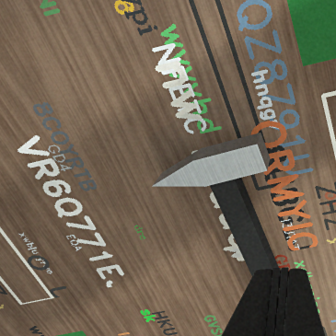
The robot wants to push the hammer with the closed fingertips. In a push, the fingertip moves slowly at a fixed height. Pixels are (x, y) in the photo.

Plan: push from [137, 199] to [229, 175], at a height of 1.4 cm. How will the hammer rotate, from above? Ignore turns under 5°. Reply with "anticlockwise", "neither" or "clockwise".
neither
